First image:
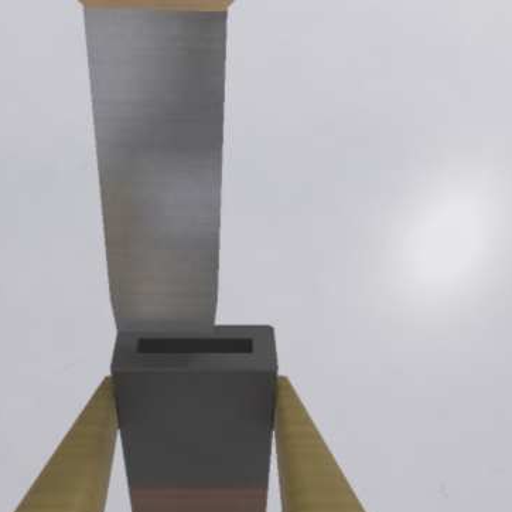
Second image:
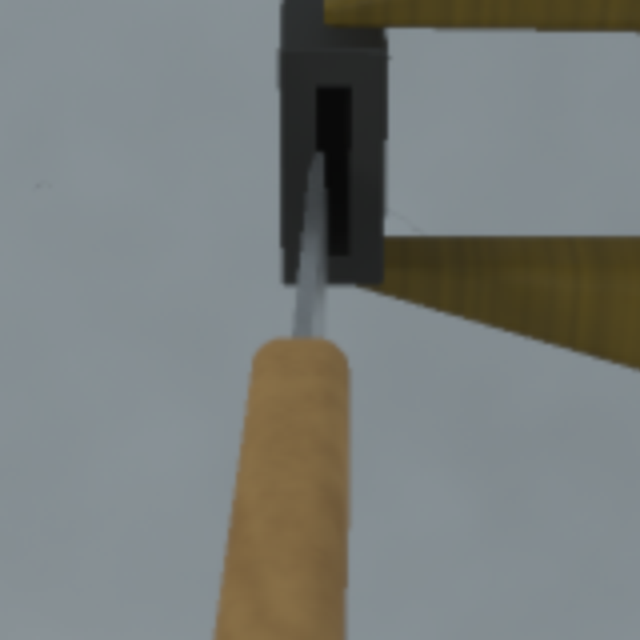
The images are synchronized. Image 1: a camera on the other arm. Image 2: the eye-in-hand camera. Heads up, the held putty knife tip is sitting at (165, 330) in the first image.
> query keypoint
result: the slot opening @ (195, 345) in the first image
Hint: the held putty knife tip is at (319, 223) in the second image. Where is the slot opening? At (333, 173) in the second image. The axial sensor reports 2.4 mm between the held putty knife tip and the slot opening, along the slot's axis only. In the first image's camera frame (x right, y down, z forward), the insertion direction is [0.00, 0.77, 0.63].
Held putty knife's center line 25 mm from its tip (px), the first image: (161, 215)
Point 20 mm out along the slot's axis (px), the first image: (192, 260)
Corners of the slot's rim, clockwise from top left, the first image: (138, 338), (252, 338), (253, 353), (135, 353)
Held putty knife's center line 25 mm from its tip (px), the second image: (313, 303)
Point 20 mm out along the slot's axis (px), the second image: (334, 237)
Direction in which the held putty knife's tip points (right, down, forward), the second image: [0.02, -0.58, 0.81]
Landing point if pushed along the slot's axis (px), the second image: (319, 216)
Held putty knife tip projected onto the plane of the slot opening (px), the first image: (165, 340)
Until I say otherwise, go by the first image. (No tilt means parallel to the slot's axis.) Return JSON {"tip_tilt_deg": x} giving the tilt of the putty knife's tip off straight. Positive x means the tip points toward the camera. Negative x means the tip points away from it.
{"tip_tilt_deg": 2}
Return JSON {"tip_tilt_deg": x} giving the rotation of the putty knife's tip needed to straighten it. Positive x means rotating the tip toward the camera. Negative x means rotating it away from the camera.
{"tip_tilt_deg": -2}
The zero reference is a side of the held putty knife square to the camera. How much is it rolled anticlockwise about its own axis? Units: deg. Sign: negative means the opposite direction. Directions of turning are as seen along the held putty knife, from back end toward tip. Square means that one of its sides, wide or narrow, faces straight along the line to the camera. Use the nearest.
-4
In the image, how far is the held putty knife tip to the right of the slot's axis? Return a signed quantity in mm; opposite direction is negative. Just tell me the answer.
-5.7
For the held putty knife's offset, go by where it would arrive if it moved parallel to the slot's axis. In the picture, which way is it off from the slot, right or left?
left
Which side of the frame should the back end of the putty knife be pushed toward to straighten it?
Left
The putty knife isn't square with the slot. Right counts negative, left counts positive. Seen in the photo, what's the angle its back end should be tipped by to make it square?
2°
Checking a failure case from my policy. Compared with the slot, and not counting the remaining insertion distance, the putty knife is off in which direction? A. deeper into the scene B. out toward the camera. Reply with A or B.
A
